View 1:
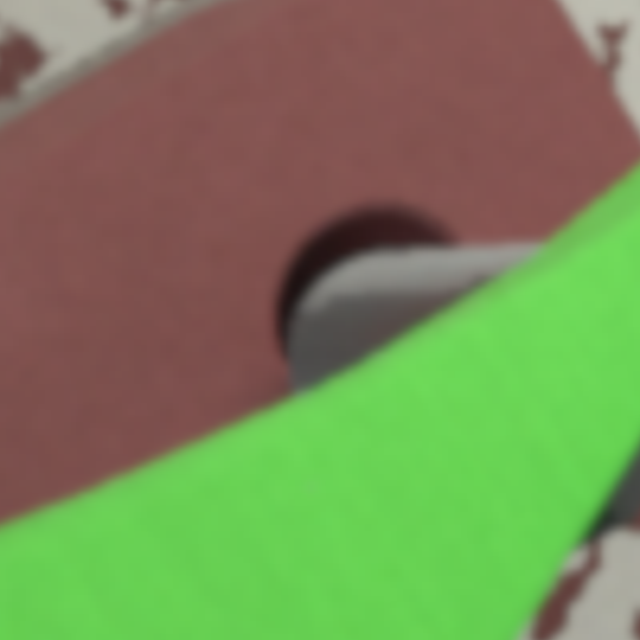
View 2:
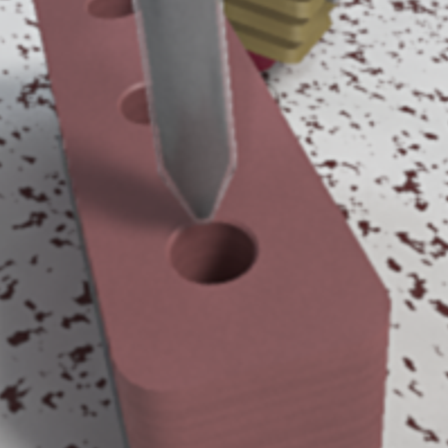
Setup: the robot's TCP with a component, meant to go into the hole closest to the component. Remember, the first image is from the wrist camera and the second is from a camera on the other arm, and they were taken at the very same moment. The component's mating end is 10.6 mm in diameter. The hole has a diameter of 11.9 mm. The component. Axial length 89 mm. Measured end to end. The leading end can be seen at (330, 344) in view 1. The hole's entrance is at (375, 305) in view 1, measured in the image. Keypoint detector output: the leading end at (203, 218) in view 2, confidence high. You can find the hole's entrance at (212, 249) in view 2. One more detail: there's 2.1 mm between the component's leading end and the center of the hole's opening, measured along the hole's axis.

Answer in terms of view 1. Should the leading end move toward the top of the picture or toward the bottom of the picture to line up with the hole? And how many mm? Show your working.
Leading end at (330, 344), hole at (375, 305)
Gap along the axis ≈ 2.1 mm
Pushed straight in, it lands at (318, 345)
Its miss has a component of 33.7 px toward the bottom of the picture
Scale that way ≈ 16.38 px/mm
Offset = 33.7 / 16.38 = 2.1 mm
So: 2.1 mm up
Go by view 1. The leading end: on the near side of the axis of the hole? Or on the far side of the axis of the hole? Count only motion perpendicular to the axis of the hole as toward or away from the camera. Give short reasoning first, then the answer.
View 1: leading end at (330, 344), hole at (375, 305)
View 2: leading end at (203, 218), hole at (212, 249)
Let g be the gap along the axis, d the offset away from view 1's camera, and s the offset downward in view 1
s ≈ 2.1 mm
In view 1 it looks -2.5 mm out along the axis: 0.34 g + 0.94 d - 0.01 s = -2.5
In view 2 it looks 4.3 mm out along the axis: 0.7 g - 0.68 d + 0.24 s = 4.3
Solving: g = 2.1 mm, d = -3.4 mm
So: Near side
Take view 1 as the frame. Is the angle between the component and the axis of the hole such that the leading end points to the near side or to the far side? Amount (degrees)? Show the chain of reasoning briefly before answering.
If it were straight, the component would be seen about 19° from end-on
It's seen about 17° from end-on
Its back end leans 19 - 17 = 2° to the near side, so its leading end points to the far side
So: 2 deg to the far side
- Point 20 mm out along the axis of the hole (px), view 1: (503, 290)
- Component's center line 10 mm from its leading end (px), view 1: (383, 344)
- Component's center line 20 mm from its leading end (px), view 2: (189, 99)
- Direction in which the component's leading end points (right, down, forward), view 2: [0.12, 0.85, 0.51]
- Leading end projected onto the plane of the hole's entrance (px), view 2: (204, 229)
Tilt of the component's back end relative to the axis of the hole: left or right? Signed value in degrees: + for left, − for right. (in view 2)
1
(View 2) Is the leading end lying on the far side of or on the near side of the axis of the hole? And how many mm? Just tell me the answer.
3.9 mm to the far side
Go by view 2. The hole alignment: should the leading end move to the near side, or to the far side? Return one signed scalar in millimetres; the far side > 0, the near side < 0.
-3.9
